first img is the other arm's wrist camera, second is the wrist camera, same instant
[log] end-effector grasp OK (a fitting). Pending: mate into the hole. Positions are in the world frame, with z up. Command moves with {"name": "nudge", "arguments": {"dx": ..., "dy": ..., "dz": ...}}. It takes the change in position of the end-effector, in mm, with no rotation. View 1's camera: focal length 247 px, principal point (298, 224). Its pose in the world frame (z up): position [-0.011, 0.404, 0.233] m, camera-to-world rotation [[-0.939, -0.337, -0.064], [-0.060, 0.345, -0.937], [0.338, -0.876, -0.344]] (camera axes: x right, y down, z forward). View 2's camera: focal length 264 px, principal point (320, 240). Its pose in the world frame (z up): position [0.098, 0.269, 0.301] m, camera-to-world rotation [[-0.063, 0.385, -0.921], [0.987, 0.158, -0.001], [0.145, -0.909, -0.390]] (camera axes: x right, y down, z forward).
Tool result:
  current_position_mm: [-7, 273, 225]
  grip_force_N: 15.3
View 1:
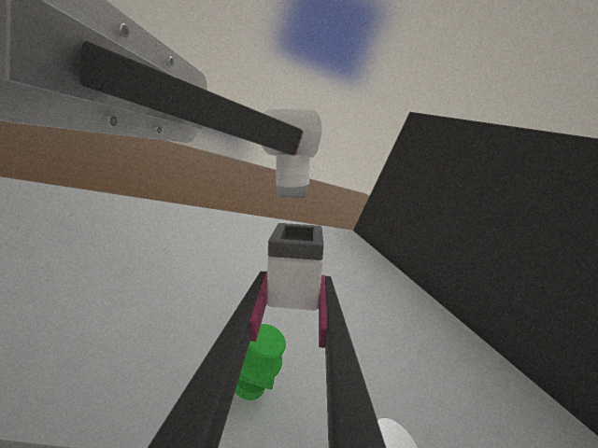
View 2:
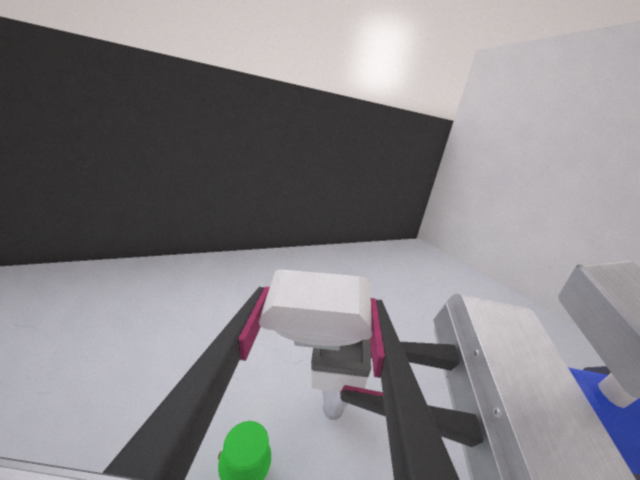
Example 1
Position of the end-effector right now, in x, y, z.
[-7, 273, 225]
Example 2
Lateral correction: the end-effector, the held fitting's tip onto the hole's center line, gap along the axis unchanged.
{"name": "nudge", "arguments": {"dx": -4, "dy": 13, "dz": 3}}
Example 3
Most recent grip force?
15.3 N
